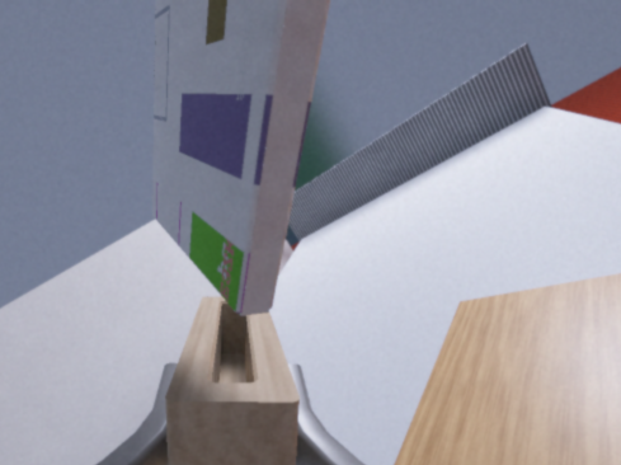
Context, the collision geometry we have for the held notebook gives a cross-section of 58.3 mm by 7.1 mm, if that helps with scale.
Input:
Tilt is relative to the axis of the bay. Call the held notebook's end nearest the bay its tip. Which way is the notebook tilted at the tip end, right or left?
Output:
Left
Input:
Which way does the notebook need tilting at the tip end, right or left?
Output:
Right
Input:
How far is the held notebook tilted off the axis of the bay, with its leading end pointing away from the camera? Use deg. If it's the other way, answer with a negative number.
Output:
13
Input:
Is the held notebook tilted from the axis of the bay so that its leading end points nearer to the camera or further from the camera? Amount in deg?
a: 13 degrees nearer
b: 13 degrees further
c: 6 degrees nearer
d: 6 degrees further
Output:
b
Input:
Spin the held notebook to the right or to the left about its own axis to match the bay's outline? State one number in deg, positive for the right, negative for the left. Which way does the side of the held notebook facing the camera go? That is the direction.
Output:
-25
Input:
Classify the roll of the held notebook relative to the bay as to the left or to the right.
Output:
right
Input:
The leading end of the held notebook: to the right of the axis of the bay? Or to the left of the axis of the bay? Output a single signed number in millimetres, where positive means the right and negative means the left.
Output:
-9
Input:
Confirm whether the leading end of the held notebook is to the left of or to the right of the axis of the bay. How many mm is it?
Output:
left, 9 mm
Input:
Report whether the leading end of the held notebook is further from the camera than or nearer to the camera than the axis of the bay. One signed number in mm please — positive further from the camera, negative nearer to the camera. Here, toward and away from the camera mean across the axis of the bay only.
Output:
-6
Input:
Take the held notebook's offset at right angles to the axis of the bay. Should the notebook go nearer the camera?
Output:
No
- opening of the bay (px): [233, 329]
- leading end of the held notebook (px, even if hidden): [196, 252]
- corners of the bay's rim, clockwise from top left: [221, 301], [245, 301], [254, 381], [210, 381]
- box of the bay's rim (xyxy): [210, 301, 254, 381]
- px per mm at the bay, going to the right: 3.9
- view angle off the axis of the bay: 72 degrees
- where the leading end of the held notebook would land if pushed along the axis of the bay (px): [198, 337]
